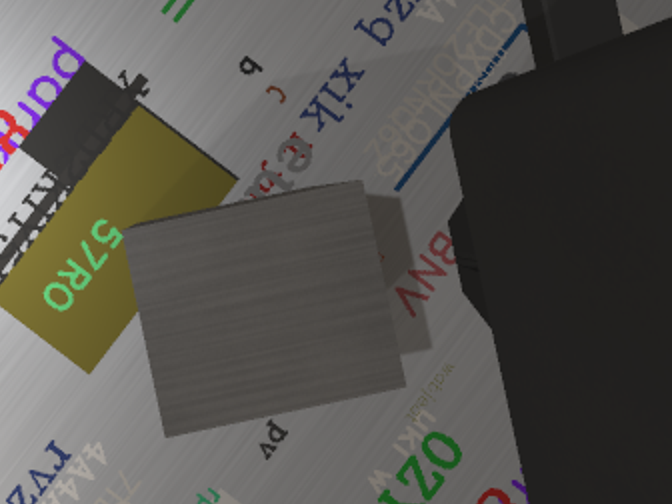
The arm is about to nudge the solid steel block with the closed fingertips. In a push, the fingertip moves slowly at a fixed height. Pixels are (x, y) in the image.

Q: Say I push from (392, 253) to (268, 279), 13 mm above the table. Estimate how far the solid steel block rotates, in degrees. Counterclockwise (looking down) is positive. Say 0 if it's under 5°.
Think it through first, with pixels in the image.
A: In the image, it goes mostly left.
The center of mass is at (248, 290). Projected to the push's height, it's at (242, 283).
The push's line passes through the center of mass.
Pushing left, through the center of mass, slides it with almost no turn.
Answer: 0
